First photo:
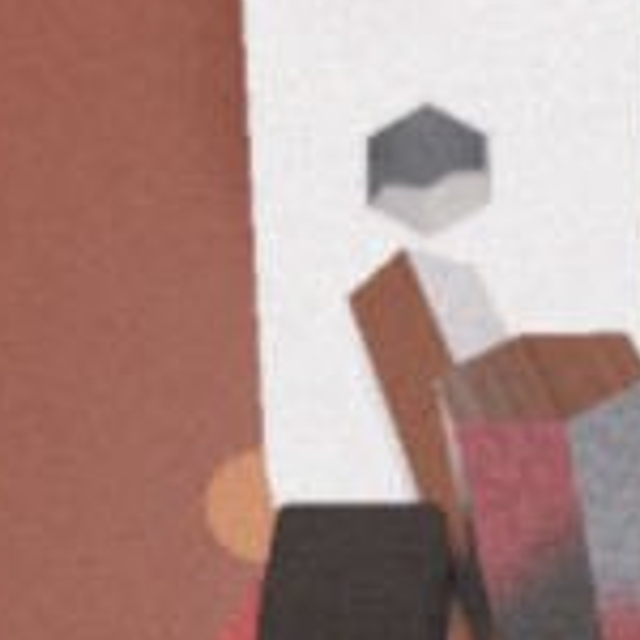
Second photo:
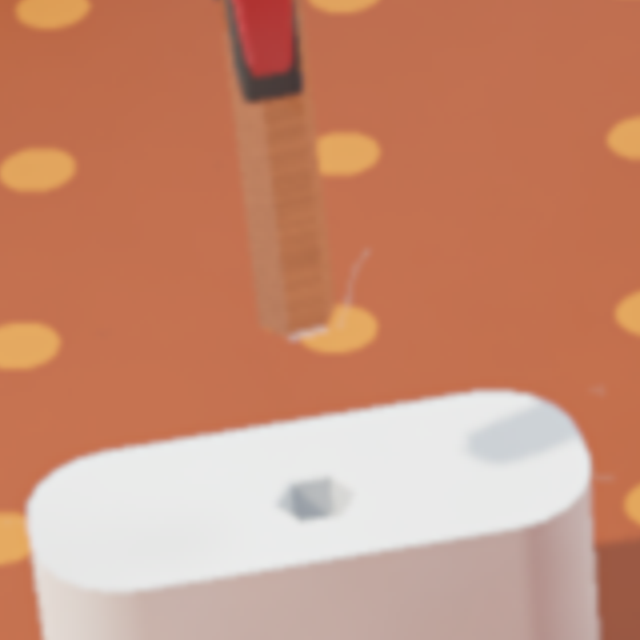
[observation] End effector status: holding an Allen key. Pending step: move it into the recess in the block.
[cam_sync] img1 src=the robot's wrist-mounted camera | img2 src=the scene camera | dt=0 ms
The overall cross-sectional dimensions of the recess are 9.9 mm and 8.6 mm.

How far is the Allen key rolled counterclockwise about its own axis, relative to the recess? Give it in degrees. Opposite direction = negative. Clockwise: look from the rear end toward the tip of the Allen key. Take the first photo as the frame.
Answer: 10

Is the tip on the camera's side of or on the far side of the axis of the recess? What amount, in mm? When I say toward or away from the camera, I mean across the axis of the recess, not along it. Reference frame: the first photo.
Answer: Camera's side, 0.4 mm

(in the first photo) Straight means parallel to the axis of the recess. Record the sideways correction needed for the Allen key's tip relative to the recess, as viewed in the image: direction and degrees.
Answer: Right, 7°
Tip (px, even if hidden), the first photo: [417, 313]
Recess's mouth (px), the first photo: [428, 173]
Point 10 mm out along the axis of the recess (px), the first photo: [433, 223]
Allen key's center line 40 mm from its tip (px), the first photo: [542, 610]
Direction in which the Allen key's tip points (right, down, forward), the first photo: [-0.20, -0.47, 0.86]
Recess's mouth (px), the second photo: [316, 497]
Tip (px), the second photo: [298, 321]
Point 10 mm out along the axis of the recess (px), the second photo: [309, 429]
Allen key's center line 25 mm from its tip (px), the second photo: [276, 130]
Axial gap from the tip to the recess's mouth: 26.9 mm
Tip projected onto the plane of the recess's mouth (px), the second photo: [316, 505]
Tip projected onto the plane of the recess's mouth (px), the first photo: [405, 169]

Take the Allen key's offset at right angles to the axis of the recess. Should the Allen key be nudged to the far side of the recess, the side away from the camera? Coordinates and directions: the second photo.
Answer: Yes
